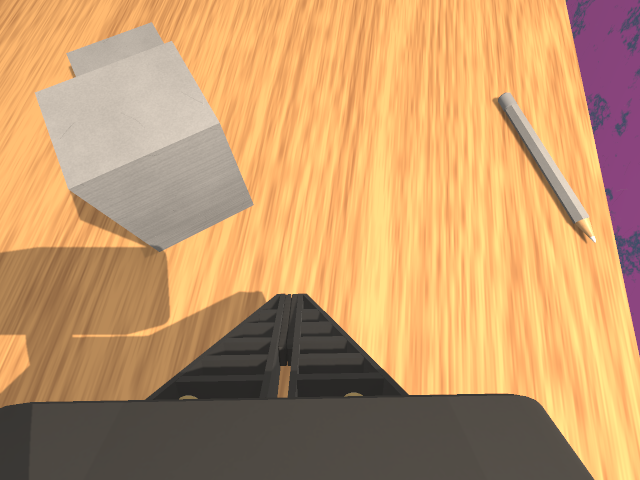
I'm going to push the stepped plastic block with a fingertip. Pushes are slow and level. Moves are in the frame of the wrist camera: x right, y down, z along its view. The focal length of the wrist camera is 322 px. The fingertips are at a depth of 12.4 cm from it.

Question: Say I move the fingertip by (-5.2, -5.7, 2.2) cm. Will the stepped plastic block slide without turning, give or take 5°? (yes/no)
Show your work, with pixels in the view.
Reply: The push goes from (292, 301) to (180, 166).
In the view, it goes mostly up.
The center of mass is at (156, 136). Projected to the push's height, it's at (140, 114).
The push's line passes through the center of mass.
Pushing up, through the center of mass, slides it with almost no turn.
Answer: yes
